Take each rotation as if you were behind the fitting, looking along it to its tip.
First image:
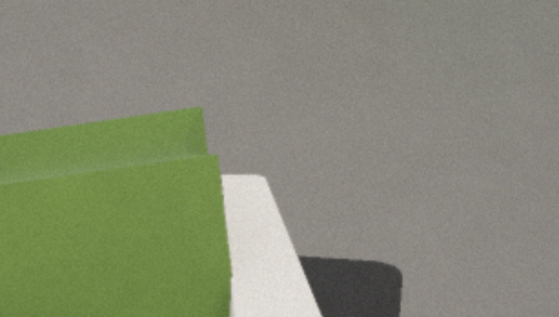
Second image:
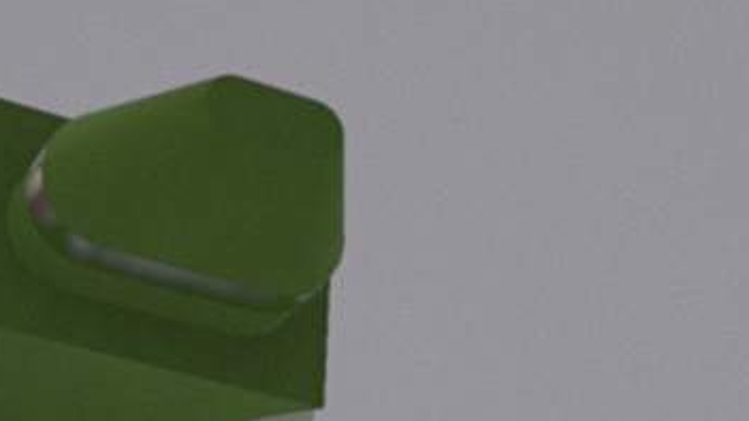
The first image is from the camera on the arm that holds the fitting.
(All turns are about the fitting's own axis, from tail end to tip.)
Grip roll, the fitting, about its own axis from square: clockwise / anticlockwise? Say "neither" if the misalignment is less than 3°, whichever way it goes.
anticlockwise
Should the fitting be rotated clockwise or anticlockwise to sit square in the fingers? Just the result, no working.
clockwise
